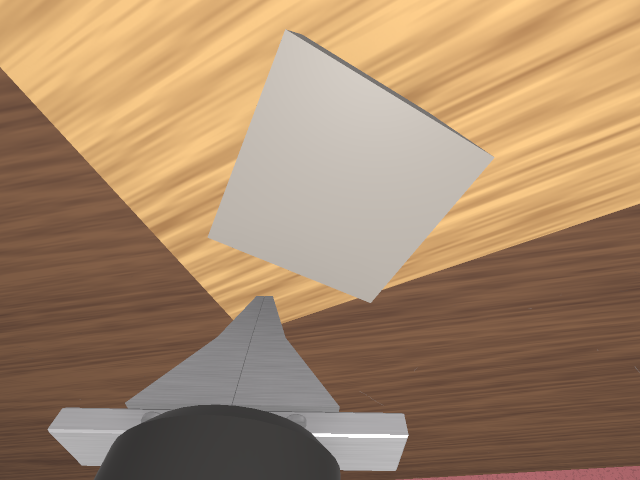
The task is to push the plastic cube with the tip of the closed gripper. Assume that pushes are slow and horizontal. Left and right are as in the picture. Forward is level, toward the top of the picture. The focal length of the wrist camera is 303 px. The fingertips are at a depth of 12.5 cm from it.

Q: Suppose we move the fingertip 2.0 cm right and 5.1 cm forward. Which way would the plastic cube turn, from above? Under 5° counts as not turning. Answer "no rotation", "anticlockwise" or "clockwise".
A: clockwise

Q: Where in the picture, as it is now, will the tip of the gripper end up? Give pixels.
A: (314, 189)

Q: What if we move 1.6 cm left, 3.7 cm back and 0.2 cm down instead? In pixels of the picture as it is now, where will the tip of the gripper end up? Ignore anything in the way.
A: (241, 354)

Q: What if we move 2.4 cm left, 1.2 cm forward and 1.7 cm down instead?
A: (215, 254)
